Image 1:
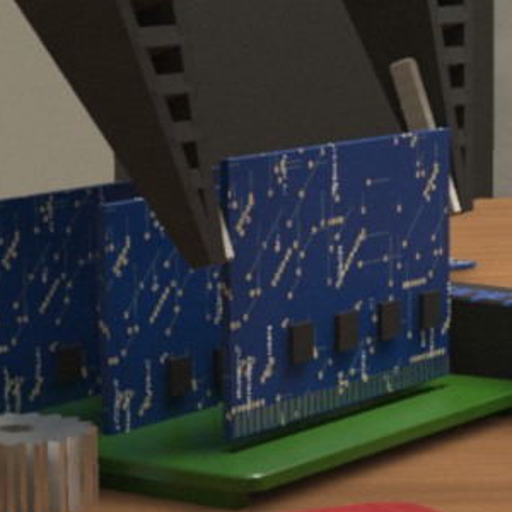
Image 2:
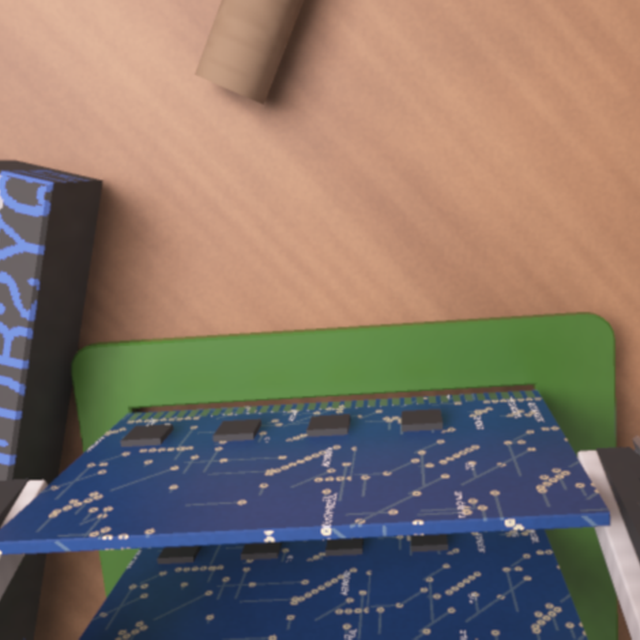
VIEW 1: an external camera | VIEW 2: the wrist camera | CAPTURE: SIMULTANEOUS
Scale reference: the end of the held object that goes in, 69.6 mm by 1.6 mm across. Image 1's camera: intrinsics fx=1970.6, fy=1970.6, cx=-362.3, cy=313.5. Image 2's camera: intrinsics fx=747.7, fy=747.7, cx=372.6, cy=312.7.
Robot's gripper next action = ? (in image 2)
It's lined up and straight, so slide it straight in.
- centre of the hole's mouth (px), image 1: (343, 416)
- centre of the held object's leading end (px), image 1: (343, 405)
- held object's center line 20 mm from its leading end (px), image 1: (342, 289)
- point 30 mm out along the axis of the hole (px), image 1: (342, 242)
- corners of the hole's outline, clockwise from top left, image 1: (225, 450), (437, 384), (447, 385), (236, 452)
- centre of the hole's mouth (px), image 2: (330, 402)
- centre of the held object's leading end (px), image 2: (330, 406)
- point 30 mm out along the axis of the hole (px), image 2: (310, 473)
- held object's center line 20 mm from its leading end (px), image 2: (316, 450)
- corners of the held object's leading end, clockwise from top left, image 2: (135, 412), (528, 390), (529, 399), (137, 421)
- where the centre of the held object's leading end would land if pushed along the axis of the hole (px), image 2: (331, 402)
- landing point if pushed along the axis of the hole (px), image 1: (343, 416)
